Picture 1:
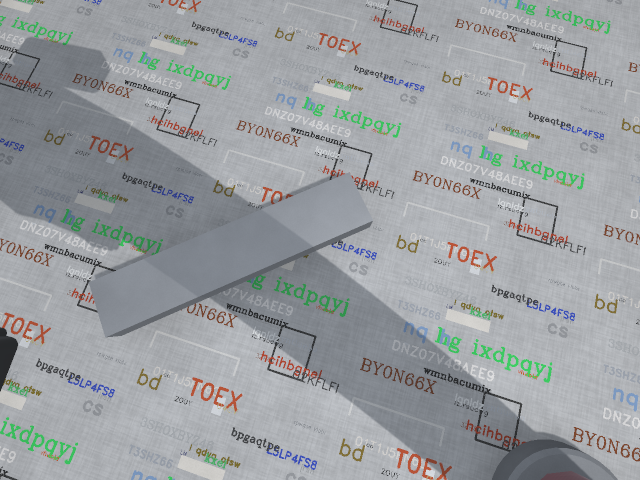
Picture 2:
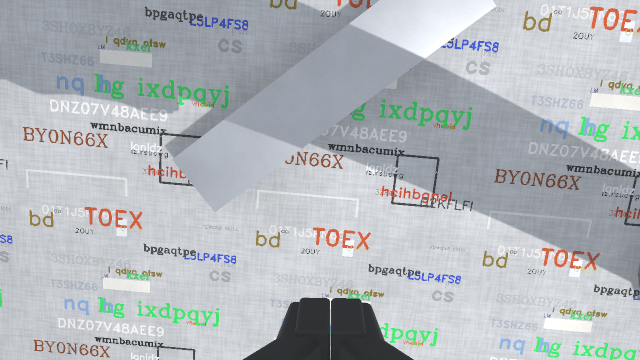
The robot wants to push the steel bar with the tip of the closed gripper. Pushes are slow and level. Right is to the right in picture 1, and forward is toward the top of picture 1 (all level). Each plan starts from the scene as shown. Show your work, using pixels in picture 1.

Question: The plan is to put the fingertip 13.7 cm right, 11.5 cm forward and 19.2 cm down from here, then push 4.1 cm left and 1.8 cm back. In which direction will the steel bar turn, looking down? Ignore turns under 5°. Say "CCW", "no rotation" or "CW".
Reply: Center of mass: [236, 253]
Path: [393, 186] to [343, 208]
Looking along the push, its line passes 0.2 cm left of the center of mass.
That leaves almost no lever to turn it.
Answer: no rotation

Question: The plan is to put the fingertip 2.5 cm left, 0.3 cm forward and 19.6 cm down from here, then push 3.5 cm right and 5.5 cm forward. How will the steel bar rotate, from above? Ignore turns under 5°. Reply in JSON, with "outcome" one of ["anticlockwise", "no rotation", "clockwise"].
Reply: Center of mass: [236, 253]
Path: [185, 328] to [235, 257]
Looking along the push, its line passes 0.2 cm right of the center of mass.
The fingertip meets that side 57° from head-on, so it slides along it, and the force ends up left of the center of mass.
That turns it clockwise.
Answer: {"outcome": "clockwise"}

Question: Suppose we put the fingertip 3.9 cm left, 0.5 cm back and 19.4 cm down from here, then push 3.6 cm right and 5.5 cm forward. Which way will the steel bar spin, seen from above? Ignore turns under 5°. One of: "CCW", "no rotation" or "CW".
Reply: Center of mass: [236, 253]
Path: [164, 339] to [217, 266]
Looking along the push, its line passes 0.5 cm left of the center of mass.
Pushing on the left turns it clockwise.
Answer: CW

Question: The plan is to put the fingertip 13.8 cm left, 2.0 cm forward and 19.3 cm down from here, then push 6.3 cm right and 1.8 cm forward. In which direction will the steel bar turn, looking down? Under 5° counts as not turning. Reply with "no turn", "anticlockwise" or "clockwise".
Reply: Center of mass: [236, 253]
Path: [38, 306] to [123, 282]
Looking along the push, its line passes 0.2 cm left of the center of mass.
That leaves almost no lever to turn it.
Answer: no turn

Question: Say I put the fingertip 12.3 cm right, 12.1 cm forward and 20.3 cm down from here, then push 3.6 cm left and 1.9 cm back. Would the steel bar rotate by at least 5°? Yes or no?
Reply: Center of mass: [236, 253]
Path: [373, 185] to [332, 206]
The line of the push goes through the center of mass.
That leaves almost no lever to turn it.
Answer: No
